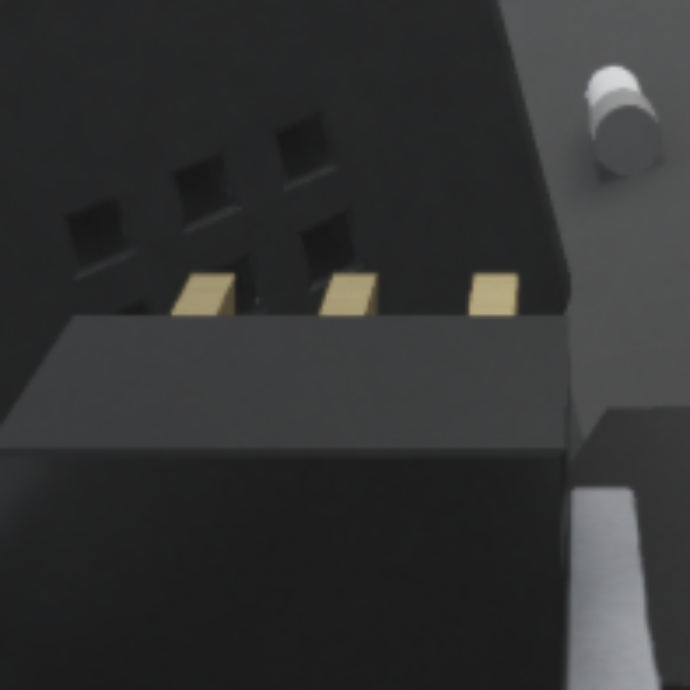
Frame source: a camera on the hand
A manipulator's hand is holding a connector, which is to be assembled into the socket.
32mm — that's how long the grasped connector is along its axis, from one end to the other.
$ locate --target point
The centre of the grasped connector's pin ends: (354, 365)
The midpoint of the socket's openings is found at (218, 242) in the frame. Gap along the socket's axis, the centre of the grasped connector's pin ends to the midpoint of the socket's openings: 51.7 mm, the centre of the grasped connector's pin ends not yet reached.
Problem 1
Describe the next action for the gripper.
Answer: Tilt the connector's rear end 24.3 degrees to the right and 10.0 degrees toward the top of the picture, pivoting on its leading end. Twist it 14.4 degrees anticlockwise, as seen from its rear end. Shift the connector 1 mm to the left and 3 mm toward the bottom of the picture. Then guide it straight in.
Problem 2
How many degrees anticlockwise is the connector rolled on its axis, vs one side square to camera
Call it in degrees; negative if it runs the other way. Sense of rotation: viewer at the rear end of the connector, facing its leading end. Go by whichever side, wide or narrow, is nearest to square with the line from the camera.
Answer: 15.9
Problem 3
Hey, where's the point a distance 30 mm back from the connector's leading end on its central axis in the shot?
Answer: (282, 620)
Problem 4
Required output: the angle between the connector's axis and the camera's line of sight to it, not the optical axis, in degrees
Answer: 30.0 degrees
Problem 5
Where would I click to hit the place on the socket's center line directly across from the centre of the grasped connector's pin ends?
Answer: (339, 405)
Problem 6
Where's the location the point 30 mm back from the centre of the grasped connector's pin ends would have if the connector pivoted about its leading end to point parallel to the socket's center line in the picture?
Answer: (478, 516)
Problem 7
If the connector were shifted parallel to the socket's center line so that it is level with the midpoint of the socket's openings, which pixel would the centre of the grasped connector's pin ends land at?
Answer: (230, 214)
